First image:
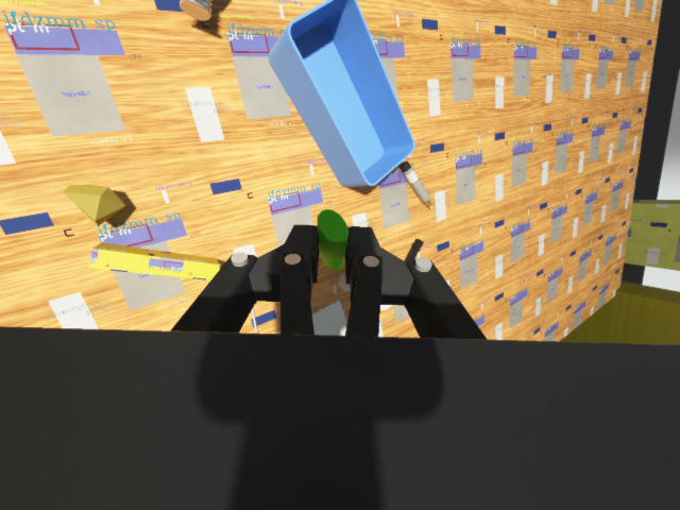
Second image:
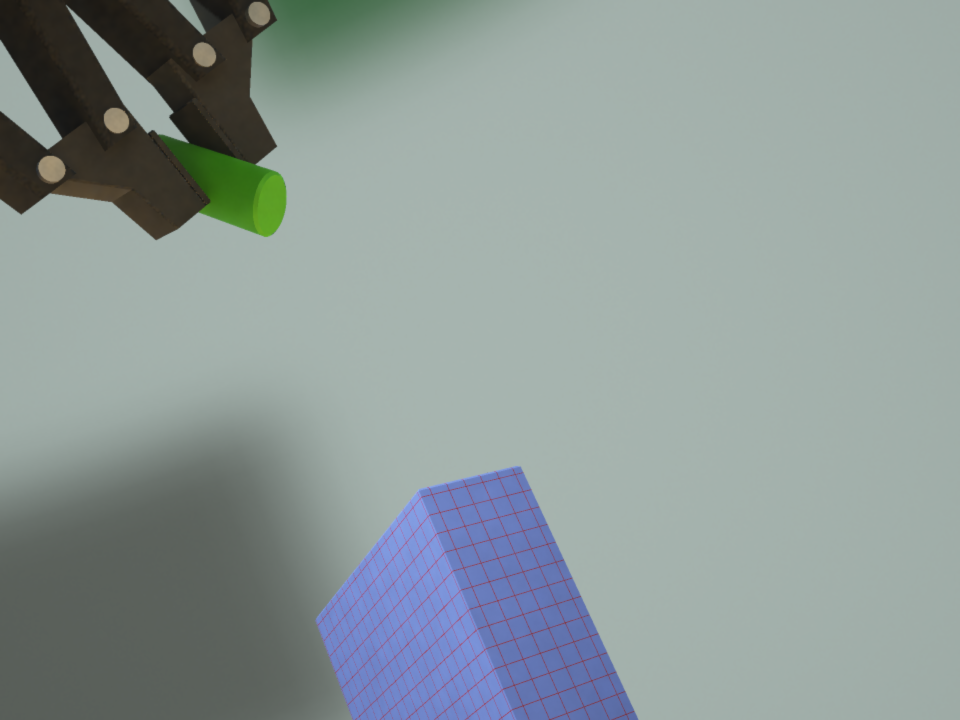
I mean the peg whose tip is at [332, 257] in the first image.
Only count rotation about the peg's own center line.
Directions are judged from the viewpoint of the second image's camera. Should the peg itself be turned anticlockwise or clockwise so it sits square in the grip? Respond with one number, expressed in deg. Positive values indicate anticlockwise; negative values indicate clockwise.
31
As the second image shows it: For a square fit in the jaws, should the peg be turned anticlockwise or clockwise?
Anticlockwise
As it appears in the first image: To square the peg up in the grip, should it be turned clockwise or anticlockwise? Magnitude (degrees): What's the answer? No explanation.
31° clockwise
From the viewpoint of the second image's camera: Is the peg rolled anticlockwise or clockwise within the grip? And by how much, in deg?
31° clockwise
